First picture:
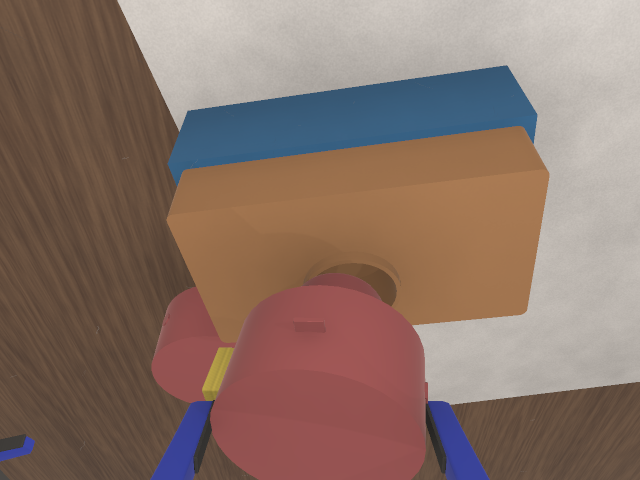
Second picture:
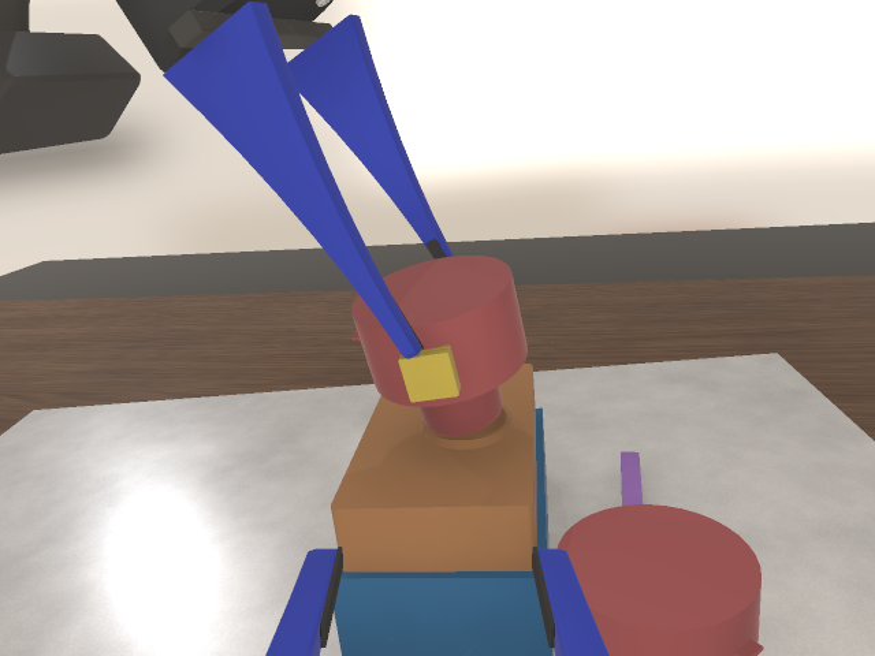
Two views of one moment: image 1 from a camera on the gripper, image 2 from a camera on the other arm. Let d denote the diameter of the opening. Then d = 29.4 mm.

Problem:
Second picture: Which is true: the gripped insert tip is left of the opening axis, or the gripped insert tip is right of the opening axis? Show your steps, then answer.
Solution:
Tip at x=463, y=412, opening at x=467, y=419
Gap along the axis ≈ 4.7 mm
Pushed straight in, it lands at x=464, y=424
Its miss has a component of 2.9 px left
Scale that way ≈ 2.76 px/mm
Offset = 2.9 / 2.76 = 1.1 mm
Final answer: left
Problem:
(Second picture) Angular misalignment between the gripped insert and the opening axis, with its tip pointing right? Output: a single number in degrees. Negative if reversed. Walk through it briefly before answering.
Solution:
Tip at x=463, y=412
30 mm back along its center line: x=444, y=340
If it were straight, that would be at x=455, y=334
The difference has a component of 12.0 px left
At about 2.92 px/mm, that's 12.0 / 2.92 = 4.1 mm
Its back end leans asin(4.1 / 30) = 8° that way, so its tip points right
Final answer: 8
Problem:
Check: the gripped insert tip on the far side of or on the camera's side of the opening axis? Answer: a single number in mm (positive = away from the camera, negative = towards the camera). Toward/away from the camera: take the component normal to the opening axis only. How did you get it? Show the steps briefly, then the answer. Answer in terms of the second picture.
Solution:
The second picture: tip at x=463, y=412, opening at x=467, y=419
The first picture: tip at x=339, y=305, opening at x=352, y=294
Let g be the gap along the axis, d the offset away from the second picture's camera, and s the offset to the right in the second picture
s ≈ -1.1 mm
In the second picture it looks 2.3 mm out along the axis: 0.9 g + 0.44 d = 2.3
In the first picture it looks -4.4 mm across the axis (right is positive): 0.98 d + 0.2 s = -4.4
Solving: g = 4.6 mm, d = -4.3 mm
Final answer: -4.3
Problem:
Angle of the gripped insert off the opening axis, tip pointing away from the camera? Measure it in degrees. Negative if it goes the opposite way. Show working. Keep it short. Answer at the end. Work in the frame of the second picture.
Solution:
Tip at x=463, y=412
30 mm back along its center line: x=444, y=340
If it were straight, that would be at x=455, y=334
The difference has a component of 3.5 px towards the camera
At about 0.99 px/mm, that's 3.5 / 0.99 = 3.5 mm
Its back end leans asin(3.5 / 30) = 7° that way, so its tip points away from the camera
Final answer: 7
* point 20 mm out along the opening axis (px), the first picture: x=355, y=344
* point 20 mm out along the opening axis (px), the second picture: x=462, y=368
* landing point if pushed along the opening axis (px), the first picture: x=338, y=295
